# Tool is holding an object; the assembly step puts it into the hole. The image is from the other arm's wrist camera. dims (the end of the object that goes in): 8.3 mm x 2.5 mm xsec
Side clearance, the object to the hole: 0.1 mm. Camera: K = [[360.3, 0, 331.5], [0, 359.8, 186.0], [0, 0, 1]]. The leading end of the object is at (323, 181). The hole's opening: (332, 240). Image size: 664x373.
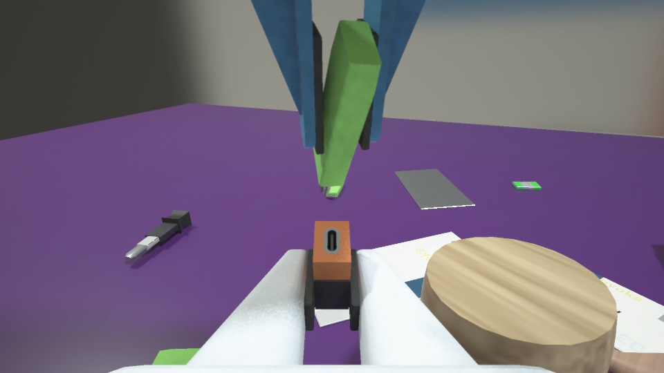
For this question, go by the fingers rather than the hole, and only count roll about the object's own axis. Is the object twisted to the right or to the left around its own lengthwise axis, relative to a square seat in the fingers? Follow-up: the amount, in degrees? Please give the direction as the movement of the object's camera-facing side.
Left, 1°
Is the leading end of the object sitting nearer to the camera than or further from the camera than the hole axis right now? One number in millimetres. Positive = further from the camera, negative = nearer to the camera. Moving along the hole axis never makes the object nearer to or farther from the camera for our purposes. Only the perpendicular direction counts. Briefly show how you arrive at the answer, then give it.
Leading end at (323, 181), hole at (332, 240)
Gap along the axis ≈ 21.7 mm
Pushed straight in, it lands at (324, 238)
Its miss has a component of 1.7 px further from the camera
Scale that way ≈ 2.45 px/mm
Offset = 1.7 / 2.45 = 0.7 mm
Answer: +0.7
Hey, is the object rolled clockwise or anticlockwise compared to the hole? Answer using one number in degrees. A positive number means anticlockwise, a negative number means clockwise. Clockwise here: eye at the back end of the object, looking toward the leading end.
+10
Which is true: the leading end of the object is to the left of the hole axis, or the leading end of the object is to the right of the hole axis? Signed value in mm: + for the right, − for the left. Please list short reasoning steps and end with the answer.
Leading end at (323, 181), hole at (332, 240)
Gap along the axis ≈ 21.7 mm
Pushed straight in, it lands at (324, 238)
Its miss has a component of 7.5 px to the left
Scale that way ≈ 3.34 px/mm
Offset = 7.5 / 3.34 = 2.2 mm
Answer: -2.2
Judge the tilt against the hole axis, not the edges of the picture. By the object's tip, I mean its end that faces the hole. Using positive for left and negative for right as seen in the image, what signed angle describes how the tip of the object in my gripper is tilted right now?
9°
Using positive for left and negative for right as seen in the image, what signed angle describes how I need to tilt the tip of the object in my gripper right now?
-9°
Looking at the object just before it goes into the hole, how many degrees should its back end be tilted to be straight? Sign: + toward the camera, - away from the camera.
-18°
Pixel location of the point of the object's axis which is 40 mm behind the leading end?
(357, 50)
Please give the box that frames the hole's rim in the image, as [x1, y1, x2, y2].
[327, 230, 336, 251]
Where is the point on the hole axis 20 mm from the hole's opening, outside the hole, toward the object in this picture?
(332, 187)
